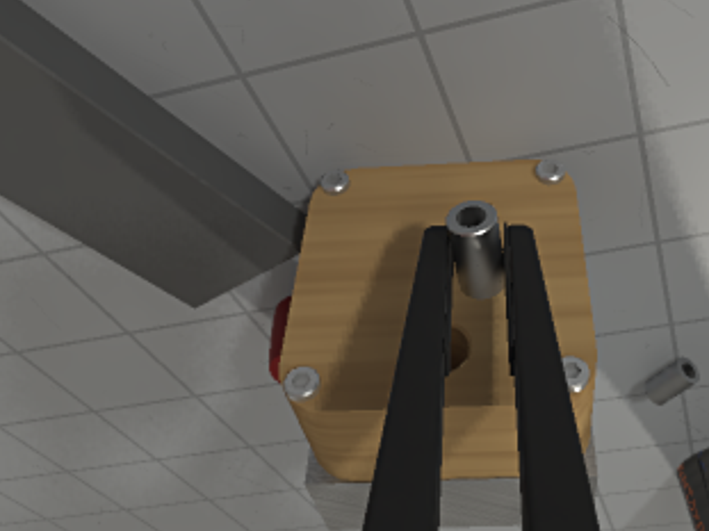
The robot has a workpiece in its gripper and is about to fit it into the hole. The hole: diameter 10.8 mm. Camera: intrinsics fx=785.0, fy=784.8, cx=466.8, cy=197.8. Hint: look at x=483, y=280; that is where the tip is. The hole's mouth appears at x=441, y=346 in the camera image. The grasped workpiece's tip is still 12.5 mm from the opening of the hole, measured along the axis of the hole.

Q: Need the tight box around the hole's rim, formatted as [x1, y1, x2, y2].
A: [414, 323, 468, 370]
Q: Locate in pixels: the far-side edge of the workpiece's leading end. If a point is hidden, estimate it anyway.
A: x=480, y=263
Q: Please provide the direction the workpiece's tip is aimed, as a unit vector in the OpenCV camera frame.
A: [0.14, 0.75, 0.65]
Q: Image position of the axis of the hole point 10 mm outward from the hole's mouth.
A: x=436, y=317
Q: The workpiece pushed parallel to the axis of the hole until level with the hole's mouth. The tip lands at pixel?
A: x=486, y=318
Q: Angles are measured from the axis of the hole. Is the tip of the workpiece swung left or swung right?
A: It's swung right.
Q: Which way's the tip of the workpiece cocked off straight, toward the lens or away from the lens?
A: Toward
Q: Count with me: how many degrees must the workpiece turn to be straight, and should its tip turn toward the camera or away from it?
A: 6 degrees, away from the camera.
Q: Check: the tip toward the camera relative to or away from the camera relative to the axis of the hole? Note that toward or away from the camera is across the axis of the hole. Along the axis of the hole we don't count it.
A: Away
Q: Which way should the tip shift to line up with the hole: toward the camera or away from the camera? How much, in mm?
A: Toward, 5.1 mm
